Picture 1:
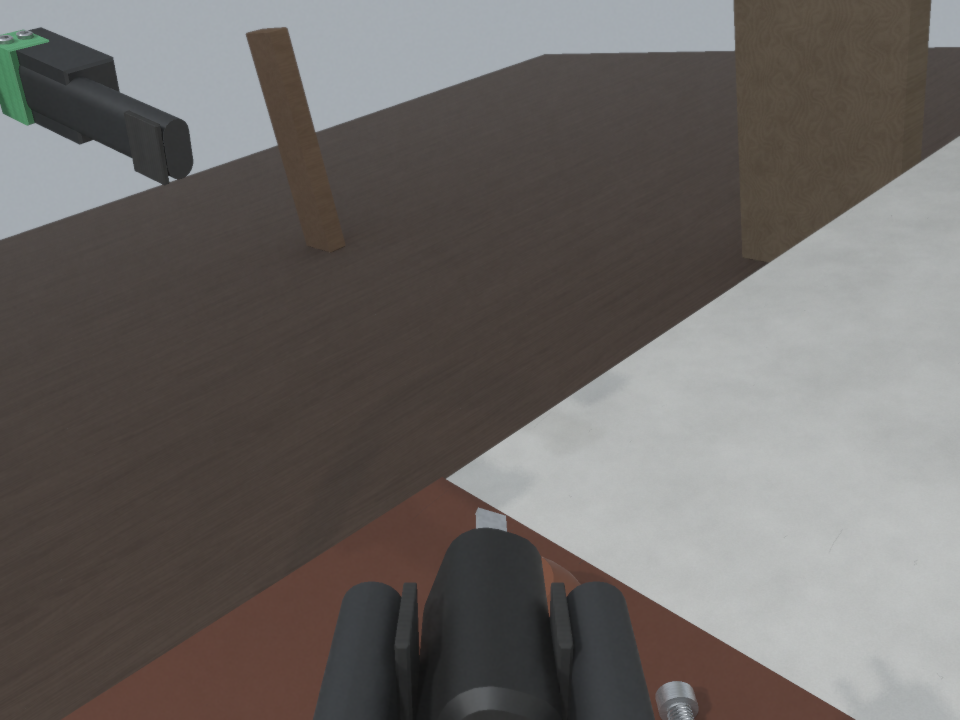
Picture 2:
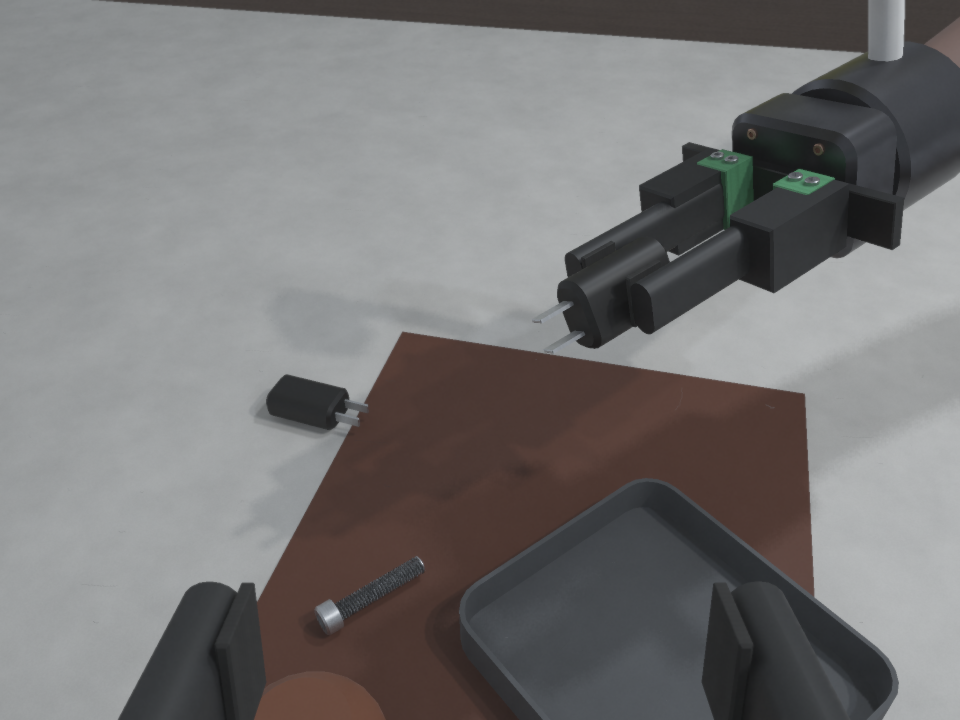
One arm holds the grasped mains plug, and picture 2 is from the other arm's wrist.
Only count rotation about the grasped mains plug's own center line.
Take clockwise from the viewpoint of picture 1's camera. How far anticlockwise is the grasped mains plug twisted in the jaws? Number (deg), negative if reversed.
-20
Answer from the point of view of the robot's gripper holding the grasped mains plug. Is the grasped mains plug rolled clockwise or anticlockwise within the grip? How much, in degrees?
Clockwise, 20°
